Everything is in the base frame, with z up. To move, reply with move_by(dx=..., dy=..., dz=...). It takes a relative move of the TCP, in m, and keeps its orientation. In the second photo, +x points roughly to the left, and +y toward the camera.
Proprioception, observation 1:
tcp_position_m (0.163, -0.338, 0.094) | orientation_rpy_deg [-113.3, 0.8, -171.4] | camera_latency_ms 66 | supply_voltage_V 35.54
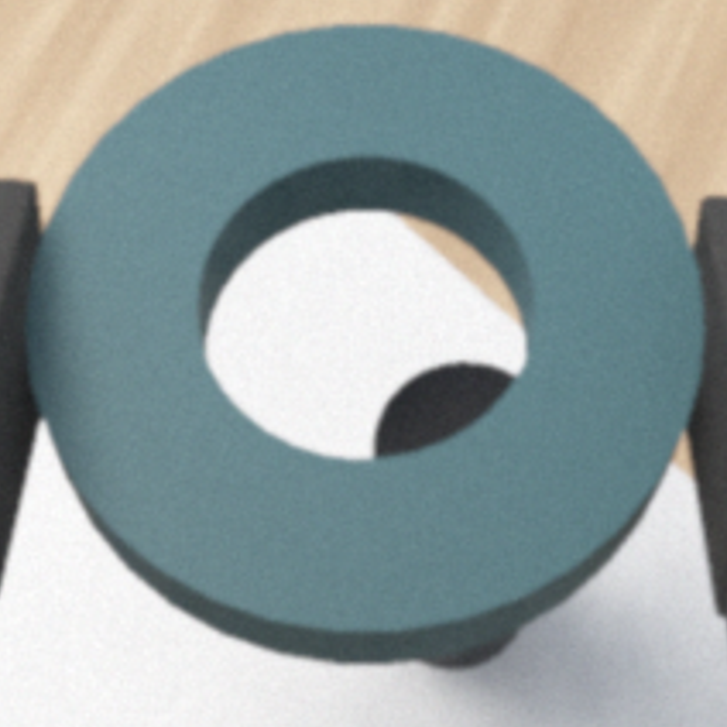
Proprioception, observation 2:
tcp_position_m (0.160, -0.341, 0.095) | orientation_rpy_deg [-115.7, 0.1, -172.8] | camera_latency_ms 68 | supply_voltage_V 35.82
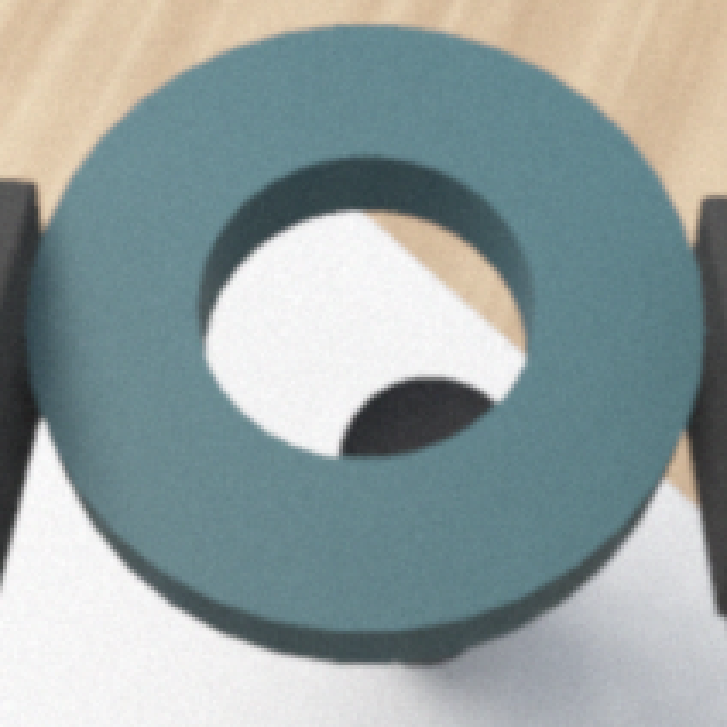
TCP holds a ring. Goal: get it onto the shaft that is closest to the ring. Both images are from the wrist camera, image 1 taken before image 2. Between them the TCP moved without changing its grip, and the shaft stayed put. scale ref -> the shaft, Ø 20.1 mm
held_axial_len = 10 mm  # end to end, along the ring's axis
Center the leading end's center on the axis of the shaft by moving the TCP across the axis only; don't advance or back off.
move_by(dx=-0.007, dy=-0.001, dz=0.000)
